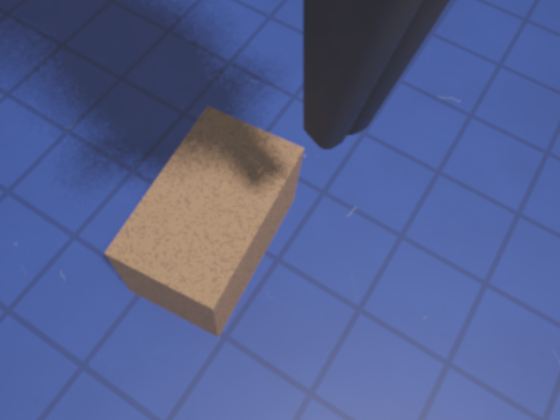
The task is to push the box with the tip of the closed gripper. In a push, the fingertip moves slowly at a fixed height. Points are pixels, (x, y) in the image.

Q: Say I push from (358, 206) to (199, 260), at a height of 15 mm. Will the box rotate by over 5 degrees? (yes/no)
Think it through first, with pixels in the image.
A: In the image, it goes mostly left.
The center of mass is at (213, 222). Projected to the push's height, it's at (213, 227).
The push's line passes below the center of mass.
Pushing left, below the center of mass, turns it clockwise.
Answer: yes
